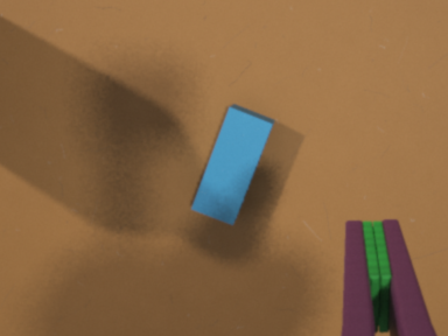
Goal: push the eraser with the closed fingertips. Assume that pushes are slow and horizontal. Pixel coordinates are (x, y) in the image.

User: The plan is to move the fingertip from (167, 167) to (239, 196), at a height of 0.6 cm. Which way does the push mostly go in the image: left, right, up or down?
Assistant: right

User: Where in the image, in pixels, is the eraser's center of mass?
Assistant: (233, 164)

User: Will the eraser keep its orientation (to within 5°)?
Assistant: No.
